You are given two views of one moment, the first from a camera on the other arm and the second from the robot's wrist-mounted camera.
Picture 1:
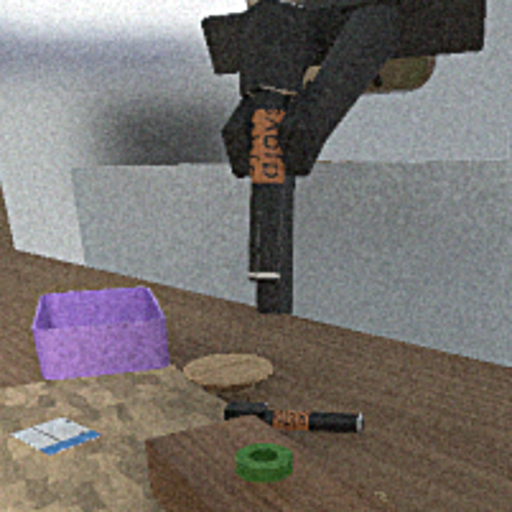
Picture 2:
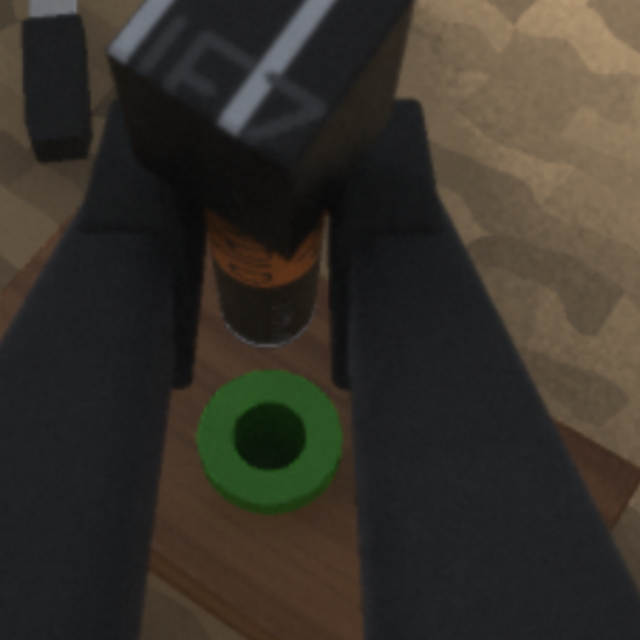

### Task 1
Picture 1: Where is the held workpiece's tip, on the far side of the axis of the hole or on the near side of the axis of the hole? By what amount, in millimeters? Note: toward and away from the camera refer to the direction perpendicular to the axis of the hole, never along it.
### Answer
5.6 mm to the far side

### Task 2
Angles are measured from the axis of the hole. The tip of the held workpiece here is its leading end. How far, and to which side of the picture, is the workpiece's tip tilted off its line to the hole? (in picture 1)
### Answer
4° to the left

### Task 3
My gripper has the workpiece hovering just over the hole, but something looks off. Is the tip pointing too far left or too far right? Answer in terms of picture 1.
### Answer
Too far left.

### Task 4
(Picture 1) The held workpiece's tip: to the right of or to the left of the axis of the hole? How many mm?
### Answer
1.5 mm right

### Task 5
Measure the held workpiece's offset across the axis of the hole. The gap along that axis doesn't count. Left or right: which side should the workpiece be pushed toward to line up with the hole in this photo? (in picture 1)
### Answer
left

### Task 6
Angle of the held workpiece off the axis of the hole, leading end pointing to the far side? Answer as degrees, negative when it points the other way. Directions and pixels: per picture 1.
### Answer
-10

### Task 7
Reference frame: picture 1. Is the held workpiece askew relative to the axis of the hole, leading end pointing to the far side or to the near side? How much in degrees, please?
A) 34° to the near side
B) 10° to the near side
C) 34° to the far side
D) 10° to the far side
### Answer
B

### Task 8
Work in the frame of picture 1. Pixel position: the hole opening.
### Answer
(263,454)

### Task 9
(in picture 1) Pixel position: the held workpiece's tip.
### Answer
(263,282)

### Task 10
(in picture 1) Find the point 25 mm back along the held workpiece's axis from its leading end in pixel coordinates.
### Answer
(266,215)

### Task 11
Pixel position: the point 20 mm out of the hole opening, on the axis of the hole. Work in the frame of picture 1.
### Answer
(263,414)

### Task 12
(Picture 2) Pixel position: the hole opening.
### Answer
(269,435)

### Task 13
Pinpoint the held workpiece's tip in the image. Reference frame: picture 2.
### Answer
(267,303)

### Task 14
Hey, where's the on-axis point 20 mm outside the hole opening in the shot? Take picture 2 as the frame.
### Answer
(267,400)

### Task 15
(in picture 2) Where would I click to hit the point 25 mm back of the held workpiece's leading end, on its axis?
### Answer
(266,256)

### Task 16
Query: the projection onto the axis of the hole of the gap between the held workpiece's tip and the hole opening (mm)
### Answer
76.3

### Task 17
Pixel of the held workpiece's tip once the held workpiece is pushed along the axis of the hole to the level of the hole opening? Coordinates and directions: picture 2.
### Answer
(274,464)

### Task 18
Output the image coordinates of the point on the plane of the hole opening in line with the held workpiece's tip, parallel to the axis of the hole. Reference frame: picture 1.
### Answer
(267,449)
